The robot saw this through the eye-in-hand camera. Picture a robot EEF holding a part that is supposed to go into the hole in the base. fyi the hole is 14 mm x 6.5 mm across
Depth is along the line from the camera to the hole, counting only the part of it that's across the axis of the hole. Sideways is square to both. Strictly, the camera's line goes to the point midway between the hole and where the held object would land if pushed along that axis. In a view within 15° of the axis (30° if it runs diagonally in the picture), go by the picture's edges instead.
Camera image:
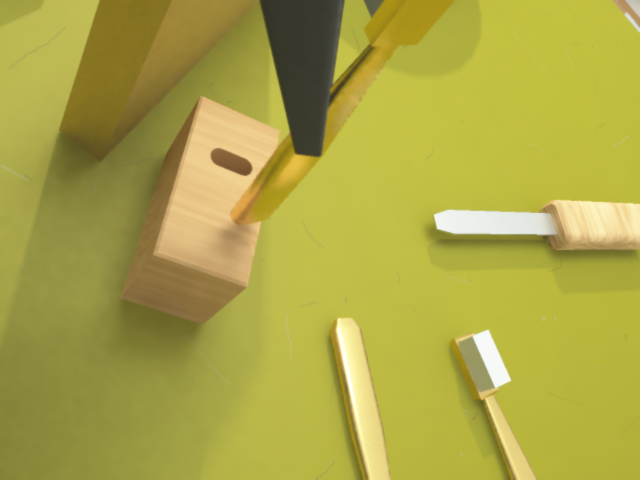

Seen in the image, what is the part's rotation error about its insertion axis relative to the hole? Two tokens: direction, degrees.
anticlockwise 31
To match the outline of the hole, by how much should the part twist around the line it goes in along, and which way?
Clockwise, 31°.
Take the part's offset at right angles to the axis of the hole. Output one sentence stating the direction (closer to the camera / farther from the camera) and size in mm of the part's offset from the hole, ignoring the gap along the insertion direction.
The part is 15.6 mm closer to the camera.
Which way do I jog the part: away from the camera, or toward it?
away
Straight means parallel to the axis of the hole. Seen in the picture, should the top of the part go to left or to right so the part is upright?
right
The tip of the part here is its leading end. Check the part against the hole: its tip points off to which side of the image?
Right
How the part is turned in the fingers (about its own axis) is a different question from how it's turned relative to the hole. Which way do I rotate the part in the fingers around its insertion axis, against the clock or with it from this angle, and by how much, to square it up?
With the clock, 31°
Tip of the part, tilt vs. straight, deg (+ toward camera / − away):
-2°
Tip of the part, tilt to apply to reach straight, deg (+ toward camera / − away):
2°
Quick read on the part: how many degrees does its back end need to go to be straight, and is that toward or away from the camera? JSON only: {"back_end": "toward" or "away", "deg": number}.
{"back_end": "away", "deg": 2}
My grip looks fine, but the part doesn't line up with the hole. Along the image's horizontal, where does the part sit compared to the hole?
To the right of it.
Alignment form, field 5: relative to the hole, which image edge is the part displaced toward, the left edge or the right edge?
Right edge
